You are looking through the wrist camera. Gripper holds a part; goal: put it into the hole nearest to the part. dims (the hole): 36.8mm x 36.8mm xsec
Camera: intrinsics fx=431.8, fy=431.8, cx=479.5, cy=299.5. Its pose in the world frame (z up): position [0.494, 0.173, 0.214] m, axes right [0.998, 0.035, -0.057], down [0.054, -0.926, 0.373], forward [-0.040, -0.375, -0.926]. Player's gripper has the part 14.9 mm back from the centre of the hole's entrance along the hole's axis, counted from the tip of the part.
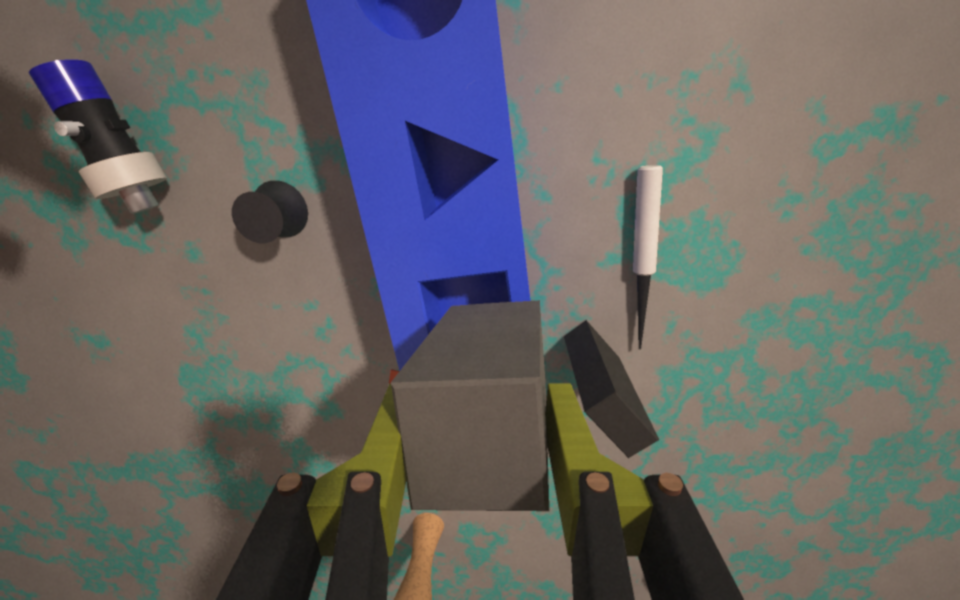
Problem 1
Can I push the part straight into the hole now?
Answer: Not yet. Swing the part's tail end 5° right and 8° farther from the camera, pivoting on its leading end. Roll it 2° counterclockwise, as seen from its tail end. Shift the part 13.9 mm left and 3.4 mm closer to the camera. Then guide it straight in.

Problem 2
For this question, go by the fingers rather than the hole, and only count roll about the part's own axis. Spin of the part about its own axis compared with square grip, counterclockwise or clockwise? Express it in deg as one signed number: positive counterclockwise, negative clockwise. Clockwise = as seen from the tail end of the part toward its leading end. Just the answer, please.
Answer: 6

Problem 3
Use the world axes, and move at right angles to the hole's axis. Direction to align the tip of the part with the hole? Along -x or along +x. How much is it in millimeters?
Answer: -x, 13.6 mm

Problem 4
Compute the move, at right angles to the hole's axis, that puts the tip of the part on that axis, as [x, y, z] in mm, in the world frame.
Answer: [-13.6, 4.3, 0.0]

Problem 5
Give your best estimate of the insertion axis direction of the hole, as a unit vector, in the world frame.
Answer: [0.00, 0.00, -1.00]

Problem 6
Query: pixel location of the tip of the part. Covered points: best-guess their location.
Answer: (499, 344)

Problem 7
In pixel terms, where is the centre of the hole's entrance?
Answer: (468, 317)

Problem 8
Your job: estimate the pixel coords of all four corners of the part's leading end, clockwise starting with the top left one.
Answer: (454, 307), (537, 302), (542, 380), (463, 383)

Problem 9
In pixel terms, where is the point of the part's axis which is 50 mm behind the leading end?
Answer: (483, 401)

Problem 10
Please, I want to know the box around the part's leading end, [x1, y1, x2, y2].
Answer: [454, 302, 542, 383]

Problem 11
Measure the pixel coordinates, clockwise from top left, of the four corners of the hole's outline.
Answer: (419, 283), (505, 272), (515, 350), (435, 358)

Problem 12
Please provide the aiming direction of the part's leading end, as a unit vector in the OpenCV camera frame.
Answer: [0.13, -0.24, 0.96]

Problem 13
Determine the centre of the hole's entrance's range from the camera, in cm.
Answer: 18.8 cm

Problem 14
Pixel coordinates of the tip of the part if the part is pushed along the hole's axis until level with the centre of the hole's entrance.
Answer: (499, 328)

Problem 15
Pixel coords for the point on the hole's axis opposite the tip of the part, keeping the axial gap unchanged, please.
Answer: (465, 332)
